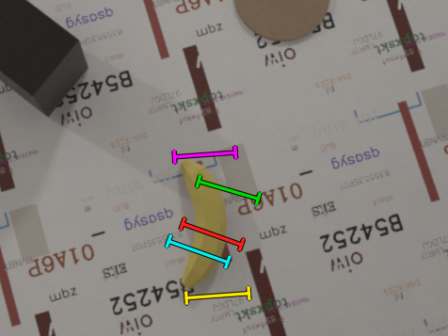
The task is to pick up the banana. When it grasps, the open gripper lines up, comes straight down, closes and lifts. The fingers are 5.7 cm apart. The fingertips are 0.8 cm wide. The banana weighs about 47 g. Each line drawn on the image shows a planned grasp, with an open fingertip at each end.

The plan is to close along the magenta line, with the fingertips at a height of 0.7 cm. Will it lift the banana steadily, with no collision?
No
